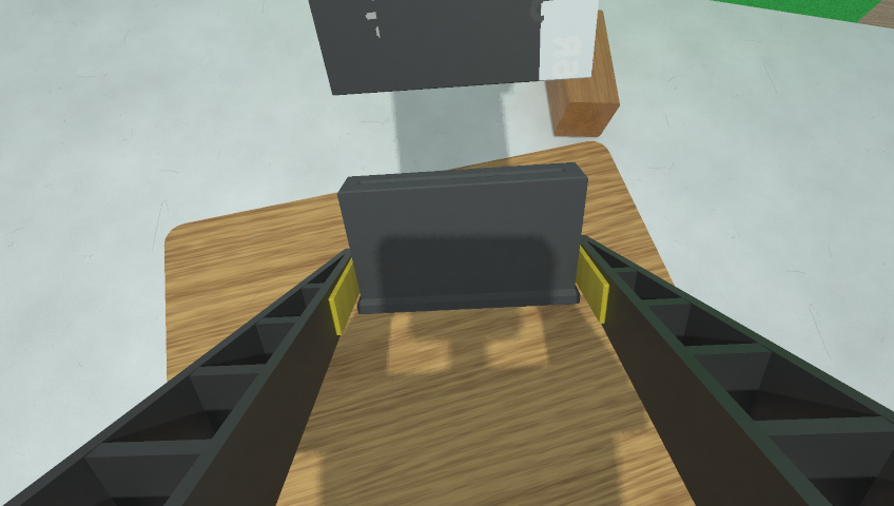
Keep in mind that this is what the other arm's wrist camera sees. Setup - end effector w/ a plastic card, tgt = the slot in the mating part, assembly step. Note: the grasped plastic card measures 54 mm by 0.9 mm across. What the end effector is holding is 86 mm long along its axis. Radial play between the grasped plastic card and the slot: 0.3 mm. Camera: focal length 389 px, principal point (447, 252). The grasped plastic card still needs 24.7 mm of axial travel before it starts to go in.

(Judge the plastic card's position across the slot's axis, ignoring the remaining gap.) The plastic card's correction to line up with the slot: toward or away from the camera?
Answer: Away

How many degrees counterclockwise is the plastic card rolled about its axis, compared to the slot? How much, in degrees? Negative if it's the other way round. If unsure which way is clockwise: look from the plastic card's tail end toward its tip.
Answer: -11

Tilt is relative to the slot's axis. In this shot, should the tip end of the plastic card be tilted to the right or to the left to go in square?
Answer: It should be tilted to the left.

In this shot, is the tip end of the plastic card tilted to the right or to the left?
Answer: It's tilted to the right.

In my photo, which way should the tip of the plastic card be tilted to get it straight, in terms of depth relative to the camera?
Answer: Toward the camera

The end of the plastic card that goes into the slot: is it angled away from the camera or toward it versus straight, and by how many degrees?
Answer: Away from the camera, 3°
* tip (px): (452, 86)
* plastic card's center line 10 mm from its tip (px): (447, 31)
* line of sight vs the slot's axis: 70°
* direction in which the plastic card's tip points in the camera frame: [0.10, 0.82, 0.56]
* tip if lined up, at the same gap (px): (454, 77)
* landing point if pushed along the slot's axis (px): (459, 197)
